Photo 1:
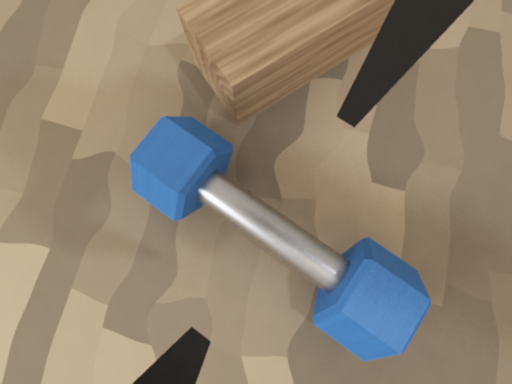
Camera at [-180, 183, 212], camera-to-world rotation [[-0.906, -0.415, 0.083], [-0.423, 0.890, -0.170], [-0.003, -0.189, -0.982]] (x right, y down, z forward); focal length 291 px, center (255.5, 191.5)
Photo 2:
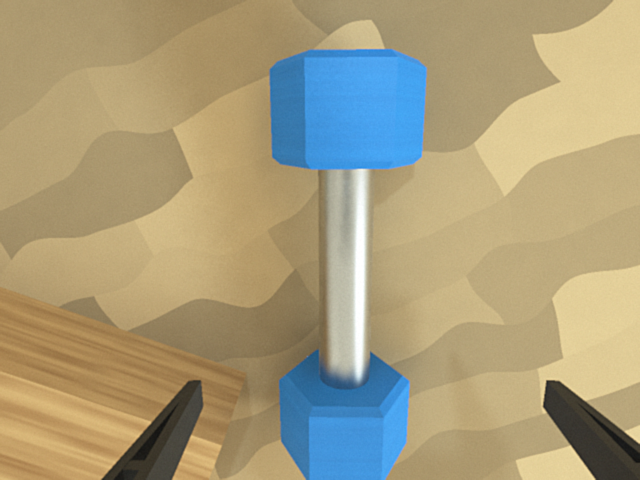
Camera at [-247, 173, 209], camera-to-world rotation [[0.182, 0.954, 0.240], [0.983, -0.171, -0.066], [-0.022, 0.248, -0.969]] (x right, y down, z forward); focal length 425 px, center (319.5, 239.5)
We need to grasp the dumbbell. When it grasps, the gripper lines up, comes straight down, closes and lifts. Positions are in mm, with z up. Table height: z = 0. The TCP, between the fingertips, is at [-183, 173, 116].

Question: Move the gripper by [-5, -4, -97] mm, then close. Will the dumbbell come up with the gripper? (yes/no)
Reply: yes

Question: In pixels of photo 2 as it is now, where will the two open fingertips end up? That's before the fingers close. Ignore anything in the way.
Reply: [250, 262] and [432, 261]

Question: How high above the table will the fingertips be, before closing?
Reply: 19 mm

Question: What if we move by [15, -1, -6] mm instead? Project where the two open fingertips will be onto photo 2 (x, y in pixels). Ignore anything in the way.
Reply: [218, 428] and [533, 429]

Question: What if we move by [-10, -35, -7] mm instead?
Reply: [75, 363] and [394, 362]
